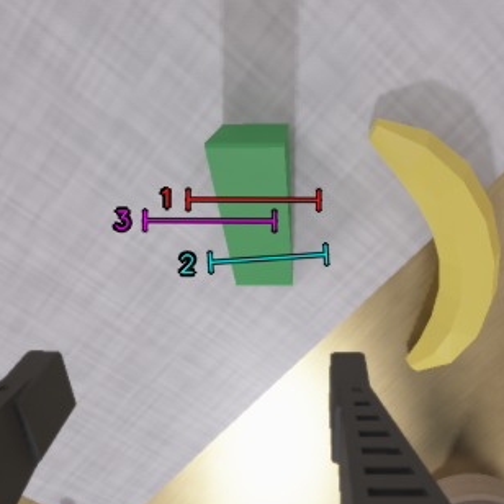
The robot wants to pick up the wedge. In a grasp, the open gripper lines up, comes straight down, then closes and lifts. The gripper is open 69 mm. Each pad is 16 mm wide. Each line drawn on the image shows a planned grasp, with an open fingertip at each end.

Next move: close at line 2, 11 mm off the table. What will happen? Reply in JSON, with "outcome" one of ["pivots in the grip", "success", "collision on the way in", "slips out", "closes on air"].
{"outcome": "success"}
